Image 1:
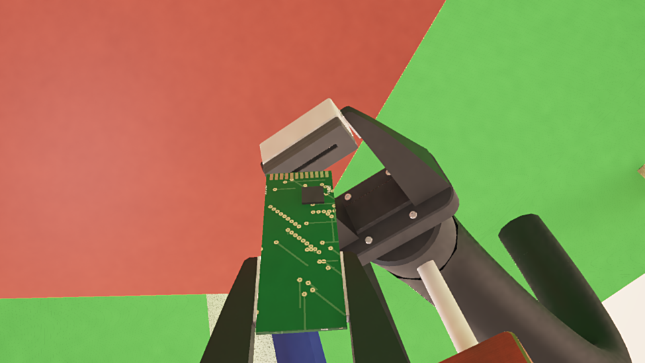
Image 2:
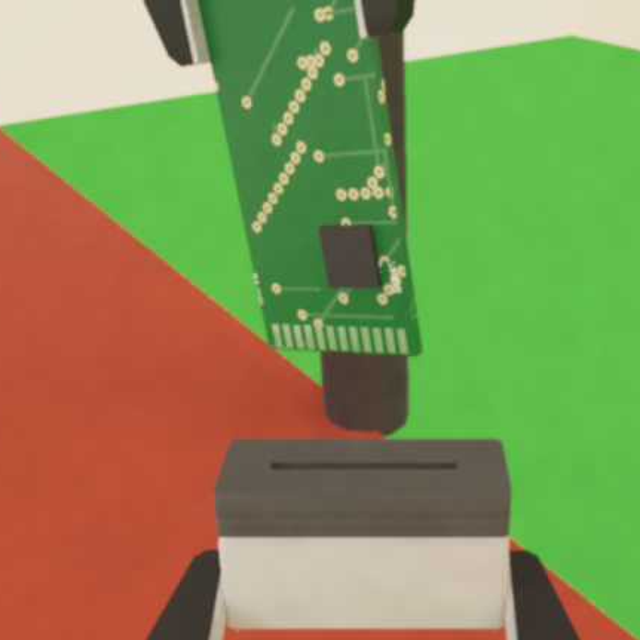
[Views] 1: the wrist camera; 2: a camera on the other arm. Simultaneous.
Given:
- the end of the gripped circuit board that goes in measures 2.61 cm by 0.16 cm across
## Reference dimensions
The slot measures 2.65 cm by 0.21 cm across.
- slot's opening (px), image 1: (311, 161)
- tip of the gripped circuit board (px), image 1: (299, 173)
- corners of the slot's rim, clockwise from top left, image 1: (285, 175), (335, 143), (338, 146), (288, 178)
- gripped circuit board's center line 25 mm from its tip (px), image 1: (299, 219)
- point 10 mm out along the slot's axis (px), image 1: (316, 176)
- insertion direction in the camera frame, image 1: [-0.21, -0.65, 0.73]
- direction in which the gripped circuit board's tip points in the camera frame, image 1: [-0.05, -0.68, 0.73]
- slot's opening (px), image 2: (364, 464)
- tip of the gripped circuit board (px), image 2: (342, 350)
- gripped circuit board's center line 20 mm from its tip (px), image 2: (318, 213)
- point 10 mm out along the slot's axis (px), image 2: (363, 401)
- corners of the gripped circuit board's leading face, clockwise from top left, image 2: (269, 349), (276, 345), (423, 353), (417, 357)
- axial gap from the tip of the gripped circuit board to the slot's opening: 13.7 mm
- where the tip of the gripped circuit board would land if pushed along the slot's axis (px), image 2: (345, 435)
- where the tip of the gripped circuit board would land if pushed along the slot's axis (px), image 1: (293, 152)
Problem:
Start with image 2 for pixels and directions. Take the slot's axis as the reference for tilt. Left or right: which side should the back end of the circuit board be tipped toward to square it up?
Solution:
Right
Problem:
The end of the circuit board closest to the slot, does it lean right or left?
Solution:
It leans right.
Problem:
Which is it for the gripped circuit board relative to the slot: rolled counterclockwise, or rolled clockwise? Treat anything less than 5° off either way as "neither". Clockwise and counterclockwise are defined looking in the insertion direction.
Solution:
clockwise
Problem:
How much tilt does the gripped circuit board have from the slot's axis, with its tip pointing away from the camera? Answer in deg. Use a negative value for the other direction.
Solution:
-4
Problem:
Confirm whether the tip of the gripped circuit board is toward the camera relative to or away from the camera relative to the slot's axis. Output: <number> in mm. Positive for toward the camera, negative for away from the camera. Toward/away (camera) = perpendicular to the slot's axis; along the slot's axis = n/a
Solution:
-9.3
